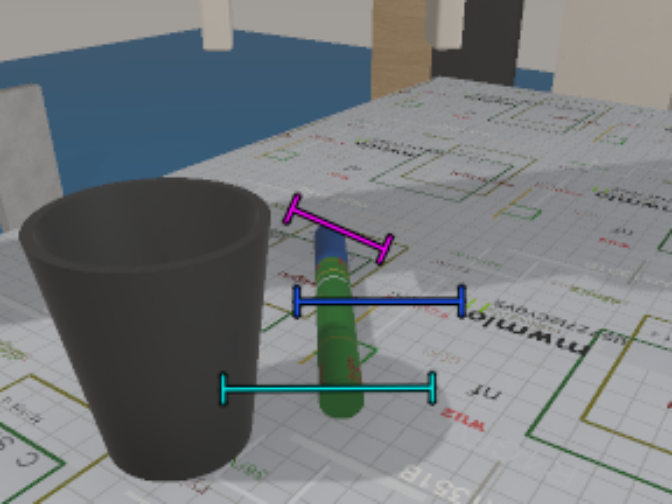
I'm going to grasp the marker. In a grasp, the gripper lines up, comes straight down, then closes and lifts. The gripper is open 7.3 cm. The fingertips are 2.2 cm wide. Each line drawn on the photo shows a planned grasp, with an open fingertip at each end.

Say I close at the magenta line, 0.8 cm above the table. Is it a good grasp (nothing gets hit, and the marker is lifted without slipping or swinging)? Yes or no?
No
